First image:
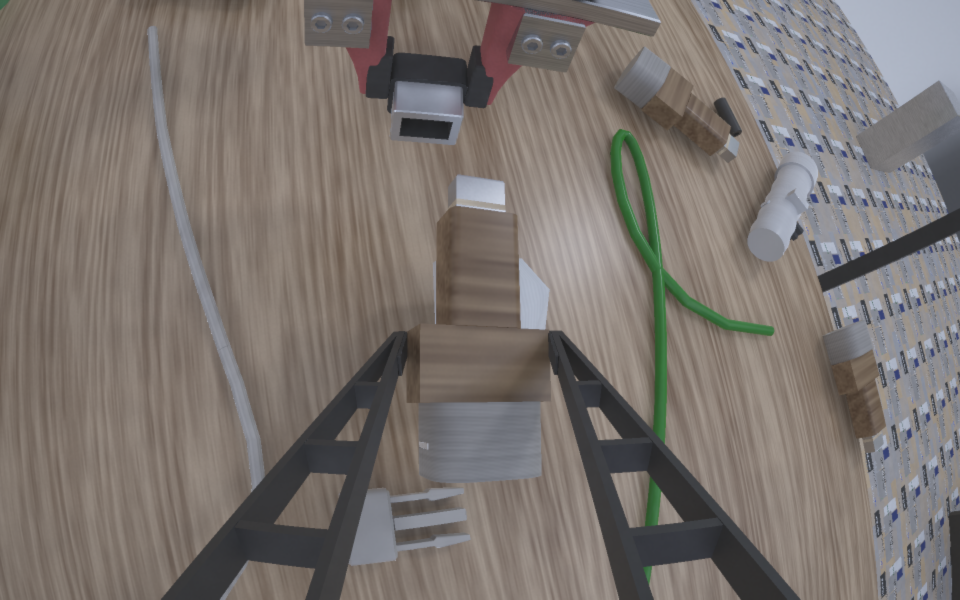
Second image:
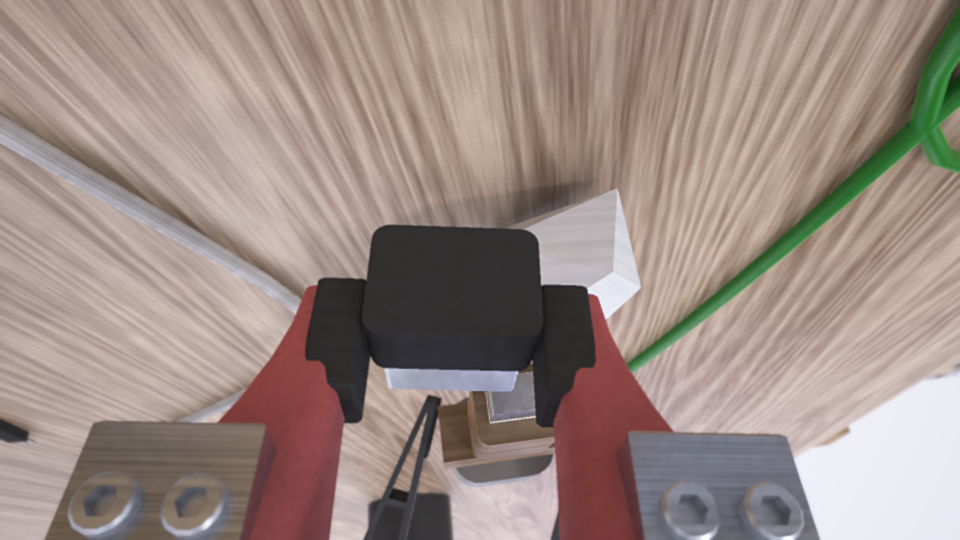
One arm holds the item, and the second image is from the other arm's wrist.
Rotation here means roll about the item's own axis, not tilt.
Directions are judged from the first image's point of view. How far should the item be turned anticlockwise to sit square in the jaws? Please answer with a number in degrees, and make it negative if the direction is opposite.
21
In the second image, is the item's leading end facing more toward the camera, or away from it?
Toward
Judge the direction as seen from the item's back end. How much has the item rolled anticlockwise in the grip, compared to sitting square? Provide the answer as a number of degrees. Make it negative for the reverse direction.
-21
